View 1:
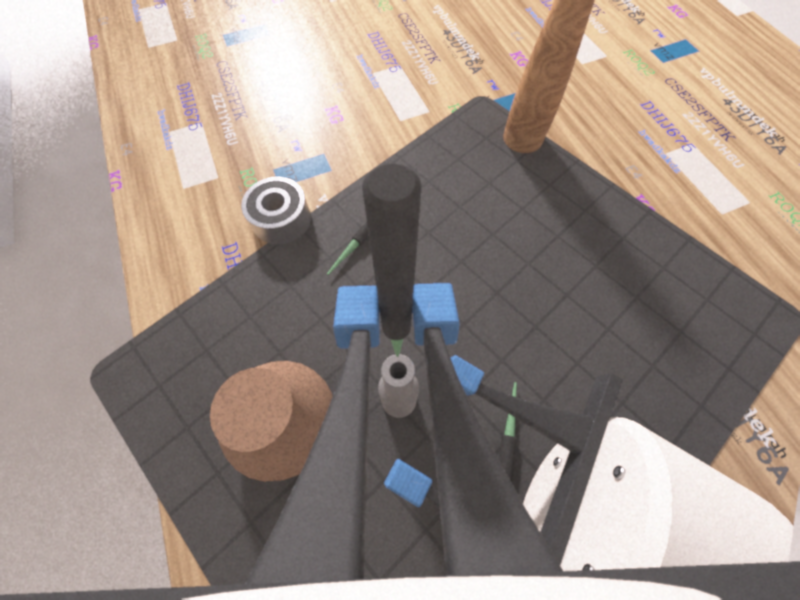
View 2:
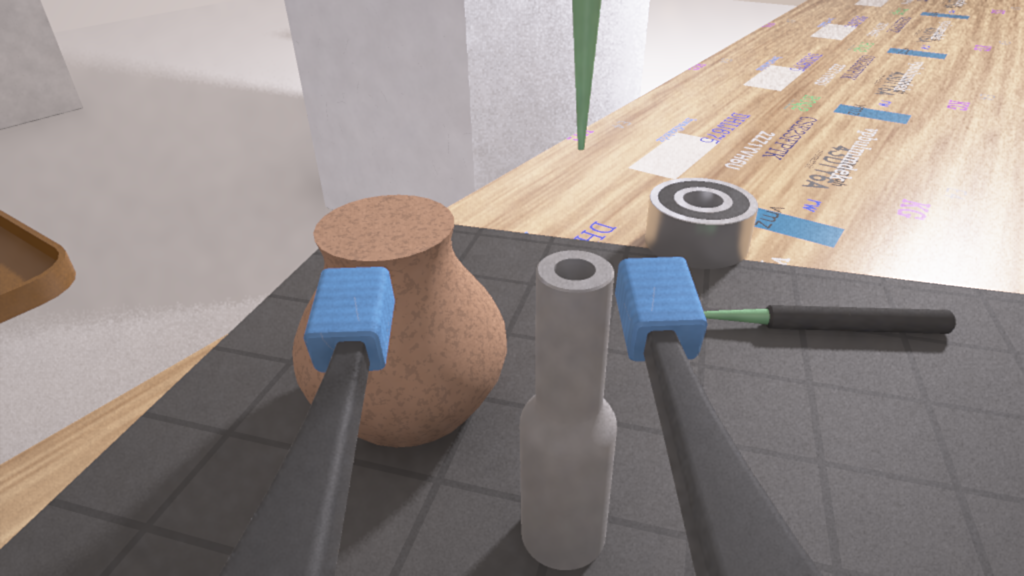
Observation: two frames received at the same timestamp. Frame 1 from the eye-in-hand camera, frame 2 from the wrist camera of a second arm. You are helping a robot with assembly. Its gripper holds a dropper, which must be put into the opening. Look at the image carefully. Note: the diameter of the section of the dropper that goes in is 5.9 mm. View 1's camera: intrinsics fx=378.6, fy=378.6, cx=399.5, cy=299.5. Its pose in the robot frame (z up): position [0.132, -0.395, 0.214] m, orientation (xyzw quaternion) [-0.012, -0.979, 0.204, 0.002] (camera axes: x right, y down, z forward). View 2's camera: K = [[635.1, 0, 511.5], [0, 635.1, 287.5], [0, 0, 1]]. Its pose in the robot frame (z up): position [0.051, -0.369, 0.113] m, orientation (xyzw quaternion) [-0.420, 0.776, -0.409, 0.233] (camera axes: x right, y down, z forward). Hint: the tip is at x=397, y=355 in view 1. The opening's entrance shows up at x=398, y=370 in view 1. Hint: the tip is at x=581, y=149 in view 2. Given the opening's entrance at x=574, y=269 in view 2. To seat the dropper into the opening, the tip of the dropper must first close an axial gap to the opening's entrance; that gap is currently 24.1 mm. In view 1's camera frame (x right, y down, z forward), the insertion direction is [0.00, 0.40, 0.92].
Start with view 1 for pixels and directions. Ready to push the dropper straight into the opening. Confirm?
Yes. It's lined up and straight, so push it straight in.
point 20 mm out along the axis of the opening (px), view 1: x=397, y=358
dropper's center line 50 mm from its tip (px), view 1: x=395, y=306
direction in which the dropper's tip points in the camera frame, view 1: [0.00, 0.39, 0.92]
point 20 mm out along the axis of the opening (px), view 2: x=579, y=172
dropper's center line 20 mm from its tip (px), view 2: x=585, y=25
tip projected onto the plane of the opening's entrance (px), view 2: x=575, y=268
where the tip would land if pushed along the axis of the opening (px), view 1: x=397, y=369

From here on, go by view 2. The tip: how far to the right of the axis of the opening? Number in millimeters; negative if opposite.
0

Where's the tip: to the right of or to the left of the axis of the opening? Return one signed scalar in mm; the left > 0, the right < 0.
0
